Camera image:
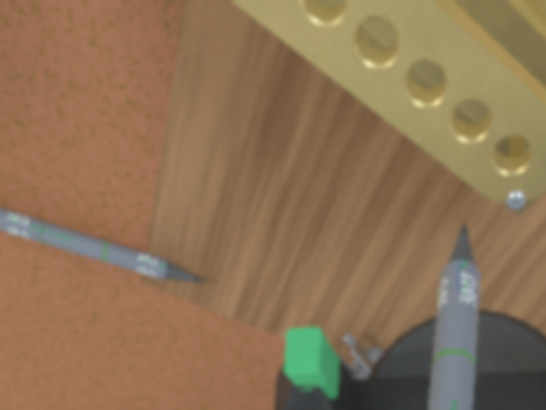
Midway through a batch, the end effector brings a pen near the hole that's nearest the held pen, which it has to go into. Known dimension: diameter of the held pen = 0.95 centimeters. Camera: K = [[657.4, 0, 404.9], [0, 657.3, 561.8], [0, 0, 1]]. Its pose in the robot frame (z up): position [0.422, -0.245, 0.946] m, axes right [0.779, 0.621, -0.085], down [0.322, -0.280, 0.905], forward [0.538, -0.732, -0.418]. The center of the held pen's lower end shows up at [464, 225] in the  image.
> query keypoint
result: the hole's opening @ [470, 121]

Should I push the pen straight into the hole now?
Yes. It's lined up and straight, so push it straight in.
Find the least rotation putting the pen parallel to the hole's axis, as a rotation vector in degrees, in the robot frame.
[0, 0, 0]
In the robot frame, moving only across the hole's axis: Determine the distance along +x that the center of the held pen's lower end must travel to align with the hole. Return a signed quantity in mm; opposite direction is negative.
-0.2
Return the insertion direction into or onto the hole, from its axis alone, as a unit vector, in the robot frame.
[0.00, 0.00, -1.00]
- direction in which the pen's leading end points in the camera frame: [0.09, -0.90, 0.42]
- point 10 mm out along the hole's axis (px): [469, 144]
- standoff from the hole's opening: 42.2 mm
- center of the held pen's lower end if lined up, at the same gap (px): [463, 225]
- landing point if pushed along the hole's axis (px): [471, 121]
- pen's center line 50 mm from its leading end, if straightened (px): [453, 381]
